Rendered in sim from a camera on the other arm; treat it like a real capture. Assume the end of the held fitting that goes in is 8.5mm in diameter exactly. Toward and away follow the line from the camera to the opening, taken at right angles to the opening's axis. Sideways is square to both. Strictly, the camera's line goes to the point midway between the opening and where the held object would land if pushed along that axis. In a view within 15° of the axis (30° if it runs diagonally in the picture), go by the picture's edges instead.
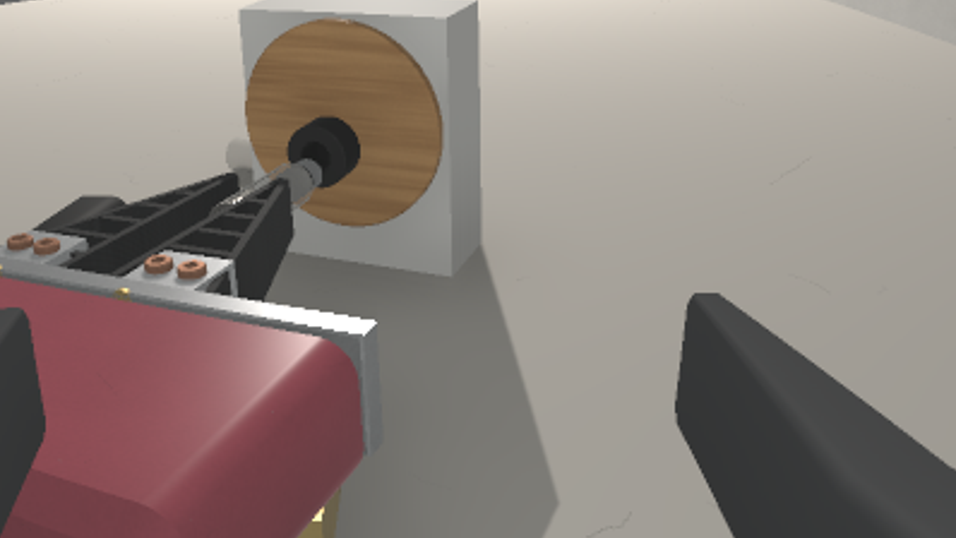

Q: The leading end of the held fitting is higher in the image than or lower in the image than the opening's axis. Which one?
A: lower
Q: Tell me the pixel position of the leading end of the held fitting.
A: (309, 173)
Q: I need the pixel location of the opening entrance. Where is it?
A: (315, 157)
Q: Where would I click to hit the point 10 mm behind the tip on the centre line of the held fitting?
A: (291, 185)
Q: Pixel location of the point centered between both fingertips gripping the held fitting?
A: (260, 203)
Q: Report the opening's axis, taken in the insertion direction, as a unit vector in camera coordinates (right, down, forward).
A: [0.43, -0.41, 0.81]
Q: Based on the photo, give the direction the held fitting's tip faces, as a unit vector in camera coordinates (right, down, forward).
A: [0.44, -0.39, 0.81]
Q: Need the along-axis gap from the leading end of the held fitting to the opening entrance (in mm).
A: 5 mm
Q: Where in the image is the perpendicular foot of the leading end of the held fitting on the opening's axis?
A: (306, 163)
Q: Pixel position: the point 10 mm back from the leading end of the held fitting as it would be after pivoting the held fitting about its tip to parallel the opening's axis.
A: (291, 186)
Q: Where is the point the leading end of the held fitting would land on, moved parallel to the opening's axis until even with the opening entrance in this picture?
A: (318, 167)
